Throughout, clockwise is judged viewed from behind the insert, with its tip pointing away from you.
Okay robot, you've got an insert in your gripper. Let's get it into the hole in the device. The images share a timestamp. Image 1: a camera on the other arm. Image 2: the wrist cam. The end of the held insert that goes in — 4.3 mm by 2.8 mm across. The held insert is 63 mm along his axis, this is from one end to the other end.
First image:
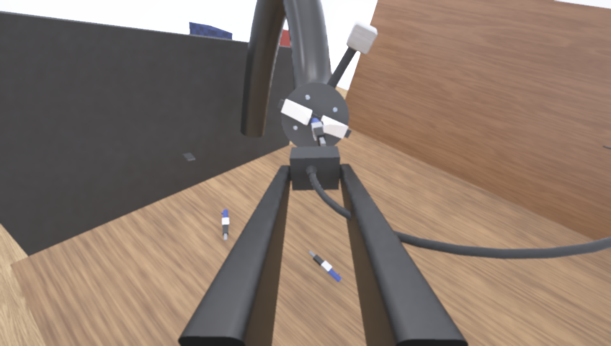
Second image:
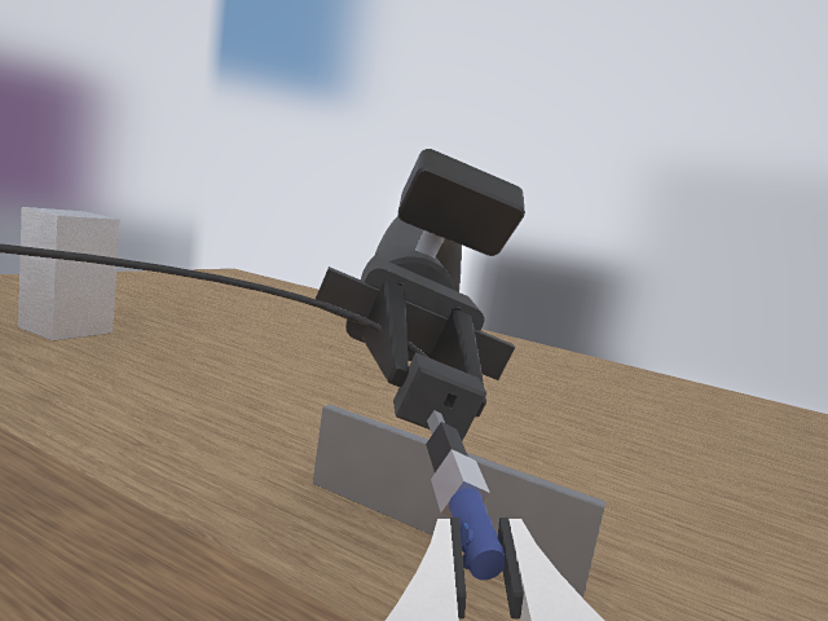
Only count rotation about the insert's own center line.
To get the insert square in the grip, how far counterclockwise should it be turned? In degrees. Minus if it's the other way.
32

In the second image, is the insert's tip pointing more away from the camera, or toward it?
away
